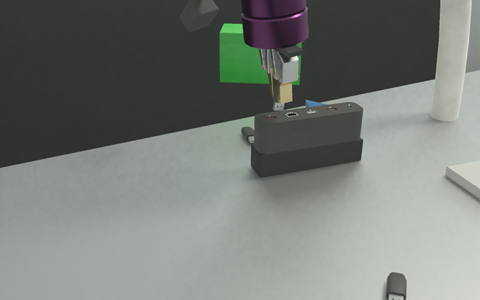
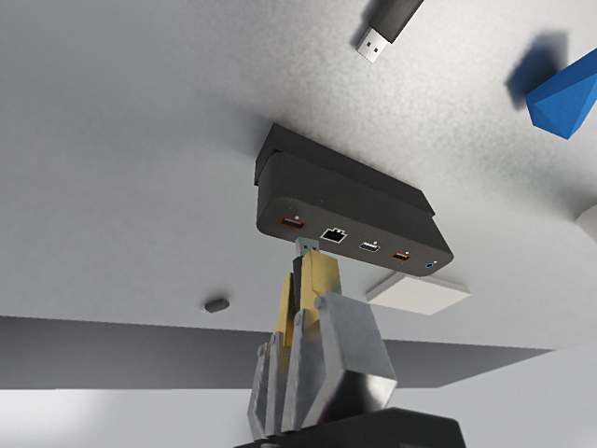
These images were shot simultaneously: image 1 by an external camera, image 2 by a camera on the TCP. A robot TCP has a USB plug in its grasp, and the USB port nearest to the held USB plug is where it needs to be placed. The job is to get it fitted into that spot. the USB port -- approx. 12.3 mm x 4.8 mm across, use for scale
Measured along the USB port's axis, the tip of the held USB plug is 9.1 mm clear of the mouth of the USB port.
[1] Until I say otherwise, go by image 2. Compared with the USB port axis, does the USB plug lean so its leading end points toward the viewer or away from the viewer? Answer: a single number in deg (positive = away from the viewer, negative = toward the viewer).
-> -10
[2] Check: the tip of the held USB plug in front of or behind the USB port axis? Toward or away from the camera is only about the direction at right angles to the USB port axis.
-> behind
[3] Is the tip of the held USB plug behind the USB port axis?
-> yes
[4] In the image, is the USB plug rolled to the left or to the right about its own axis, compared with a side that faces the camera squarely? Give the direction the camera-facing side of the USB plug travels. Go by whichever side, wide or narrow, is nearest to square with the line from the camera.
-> right
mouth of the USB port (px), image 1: [271, 117]
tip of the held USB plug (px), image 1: [277, 109]
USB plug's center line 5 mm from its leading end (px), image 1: [278, 106]
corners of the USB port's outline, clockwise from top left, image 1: [265, 117], [275, 116], [276, 117], [267, 118]
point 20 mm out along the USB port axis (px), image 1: [271, 101]
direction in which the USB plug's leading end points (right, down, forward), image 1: [-0.14, 0.83, 0.54]
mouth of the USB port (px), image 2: [292, 223]
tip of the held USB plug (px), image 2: [306, 240]
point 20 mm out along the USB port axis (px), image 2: [294, 253]
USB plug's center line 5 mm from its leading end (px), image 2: [307, 248]
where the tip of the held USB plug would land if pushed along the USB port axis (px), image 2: [305, 227]
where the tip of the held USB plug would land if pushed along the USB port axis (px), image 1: [277, 116]
